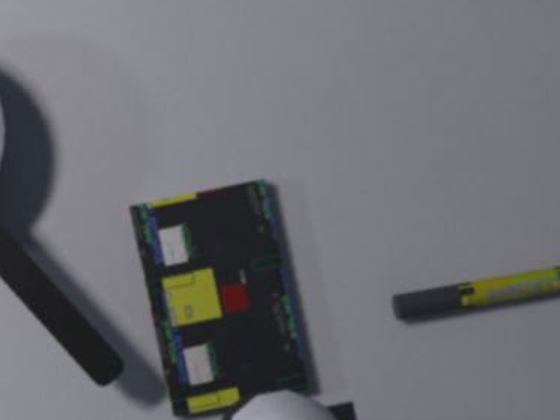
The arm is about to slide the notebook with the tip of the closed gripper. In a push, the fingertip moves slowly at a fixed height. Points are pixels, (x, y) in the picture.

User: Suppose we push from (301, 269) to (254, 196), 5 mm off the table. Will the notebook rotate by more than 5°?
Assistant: Yes.
